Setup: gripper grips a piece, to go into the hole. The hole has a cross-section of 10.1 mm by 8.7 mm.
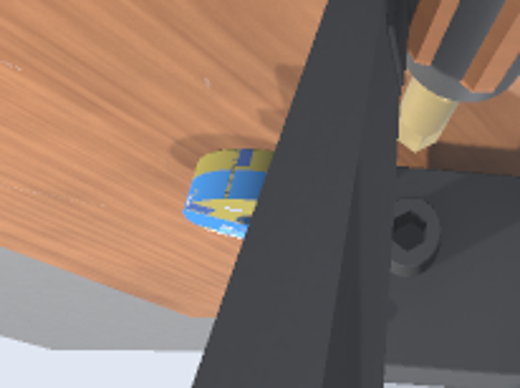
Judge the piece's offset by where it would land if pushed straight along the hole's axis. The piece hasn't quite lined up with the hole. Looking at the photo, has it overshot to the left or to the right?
It has overshot to the right.

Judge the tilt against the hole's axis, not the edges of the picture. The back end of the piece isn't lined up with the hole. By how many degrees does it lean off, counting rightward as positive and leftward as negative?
+10°
